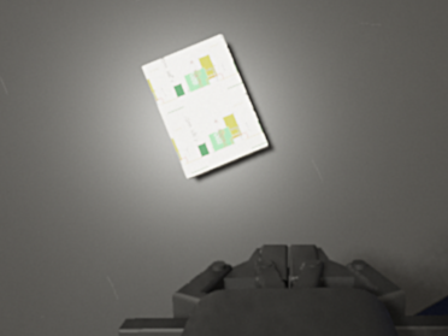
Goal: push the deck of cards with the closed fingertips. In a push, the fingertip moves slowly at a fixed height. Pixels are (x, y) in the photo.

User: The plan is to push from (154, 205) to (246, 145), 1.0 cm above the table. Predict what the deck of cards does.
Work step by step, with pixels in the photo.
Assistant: In the photo, it goes mostly right.
The center of mass is at (207, 107).
The push's line passes below the center of mass.
Pushing right, below the center of mass, turns it counterclockwise.
Answer: It slides, and turns counterclockwise by about 40° (seen from above).
